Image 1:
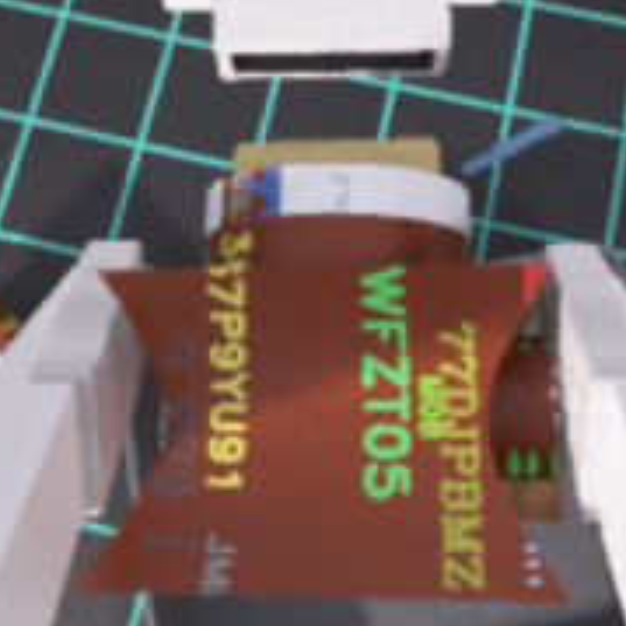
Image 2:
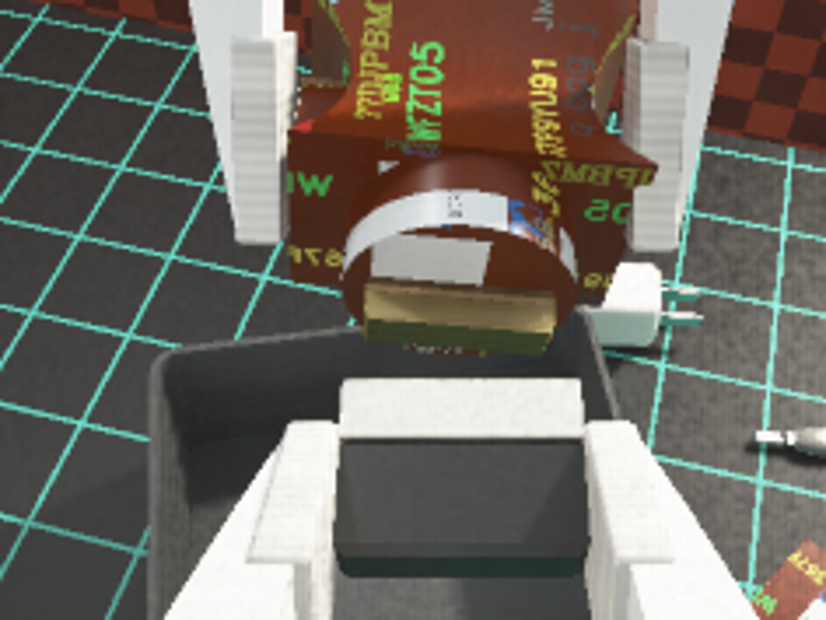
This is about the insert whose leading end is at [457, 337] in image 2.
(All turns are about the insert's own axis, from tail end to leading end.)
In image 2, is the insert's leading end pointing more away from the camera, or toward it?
toward

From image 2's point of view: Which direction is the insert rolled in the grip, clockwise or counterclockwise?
clockwise
